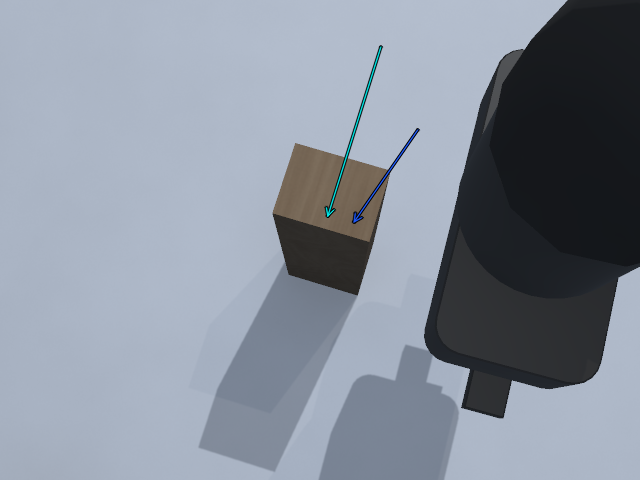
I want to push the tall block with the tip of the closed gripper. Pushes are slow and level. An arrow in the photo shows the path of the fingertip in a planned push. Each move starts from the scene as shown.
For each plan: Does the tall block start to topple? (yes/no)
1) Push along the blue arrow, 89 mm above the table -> yes
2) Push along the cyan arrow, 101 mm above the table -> yes
